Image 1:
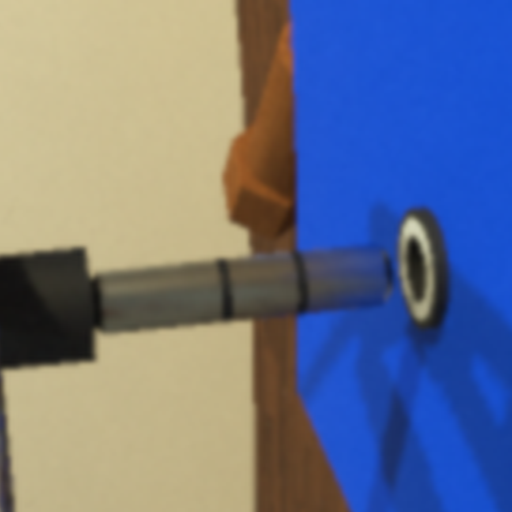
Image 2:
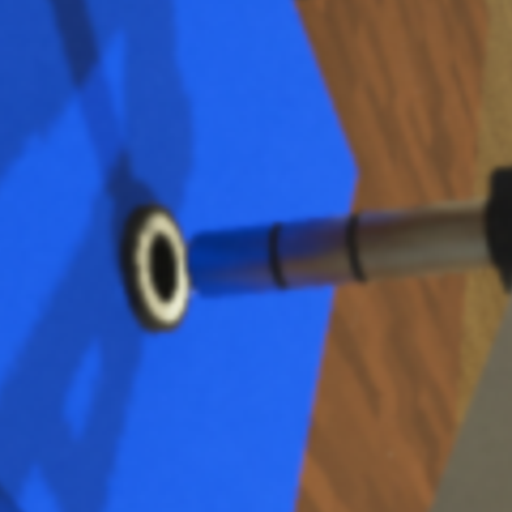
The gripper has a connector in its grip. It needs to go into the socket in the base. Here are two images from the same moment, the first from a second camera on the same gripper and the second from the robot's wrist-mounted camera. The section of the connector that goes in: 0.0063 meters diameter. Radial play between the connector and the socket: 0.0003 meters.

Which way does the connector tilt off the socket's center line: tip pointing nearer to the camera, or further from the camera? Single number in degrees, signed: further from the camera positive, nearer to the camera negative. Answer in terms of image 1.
0
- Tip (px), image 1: (386, 273)
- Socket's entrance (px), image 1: (416, 269)
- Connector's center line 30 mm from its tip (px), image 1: (91, 304)
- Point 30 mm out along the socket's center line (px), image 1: (123, 298)
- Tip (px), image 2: (193, 266)
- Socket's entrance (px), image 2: (163, 267)
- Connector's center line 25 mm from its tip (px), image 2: (448, 237)
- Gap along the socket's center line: 3 mm
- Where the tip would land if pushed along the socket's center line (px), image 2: (162, 269)
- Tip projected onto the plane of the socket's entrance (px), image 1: (417, 270)
